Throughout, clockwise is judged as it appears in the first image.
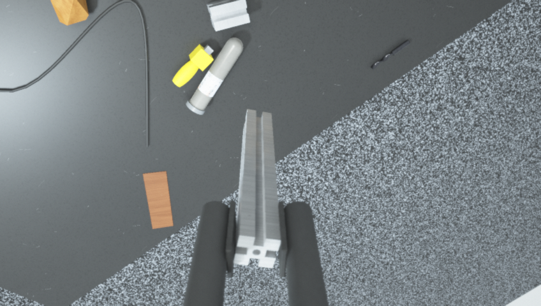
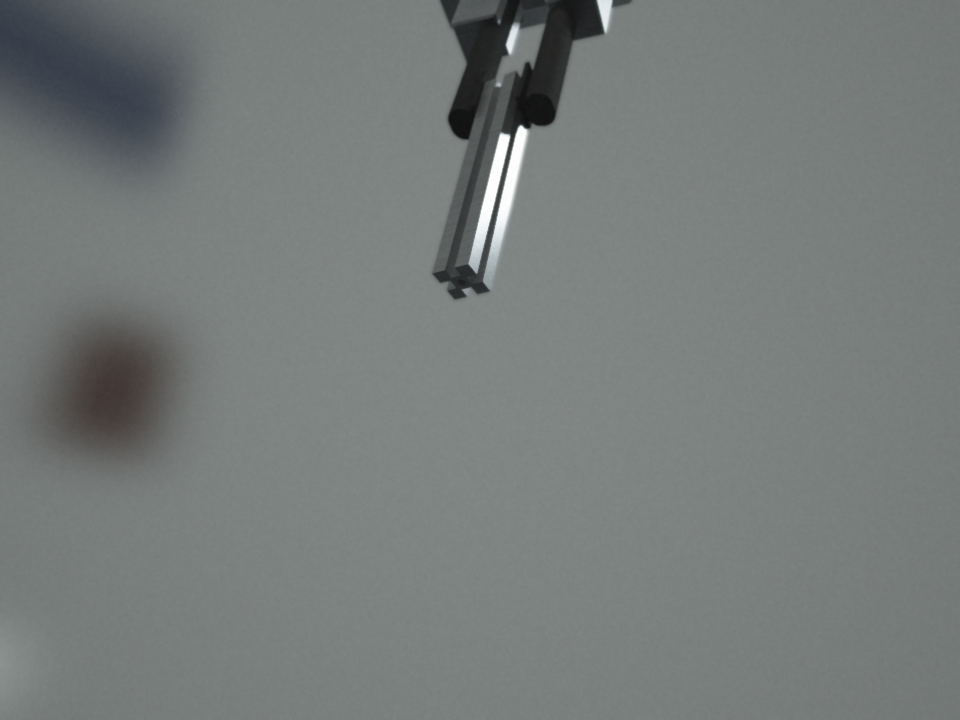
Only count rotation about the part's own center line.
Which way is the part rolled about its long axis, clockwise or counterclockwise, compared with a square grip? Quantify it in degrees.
Clockwise, 10 degrees
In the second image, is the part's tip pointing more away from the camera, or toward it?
Toward
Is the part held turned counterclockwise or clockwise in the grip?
Clockwise
